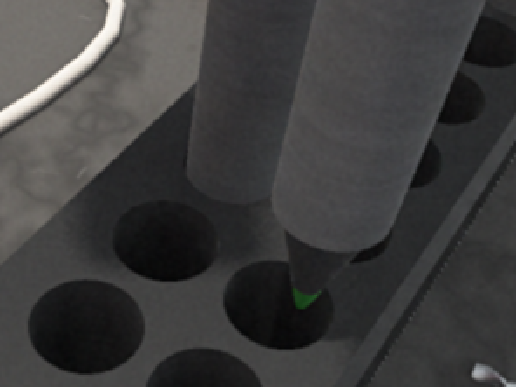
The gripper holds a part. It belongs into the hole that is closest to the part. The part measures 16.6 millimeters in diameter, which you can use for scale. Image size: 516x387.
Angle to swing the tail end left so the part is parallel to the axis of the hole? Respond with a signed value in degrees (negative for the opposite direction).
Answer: -1
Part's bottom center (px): (300, 304)
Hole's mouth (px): (278, 303)
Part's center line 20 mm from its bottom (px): (329, 214)
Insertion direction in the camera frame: [-0.08, 0.56, 0.83]
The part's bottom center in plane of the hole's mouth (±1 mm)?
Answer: Yes
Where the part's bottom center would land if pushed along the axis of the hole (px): (300, 306)
